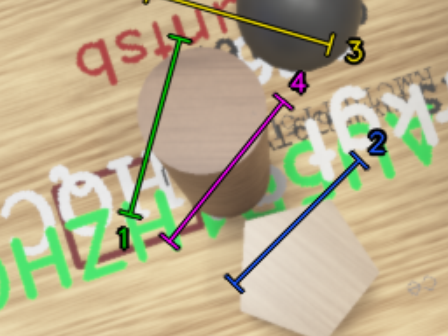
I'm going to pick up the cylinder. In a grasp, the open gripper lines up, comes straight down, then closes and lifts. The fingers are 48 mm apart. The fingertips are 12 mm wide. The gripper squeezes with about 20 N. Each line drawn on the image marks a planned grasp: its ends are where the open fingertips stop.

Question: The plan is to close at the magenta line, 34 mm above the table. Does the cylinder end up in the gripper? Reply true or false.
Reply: true
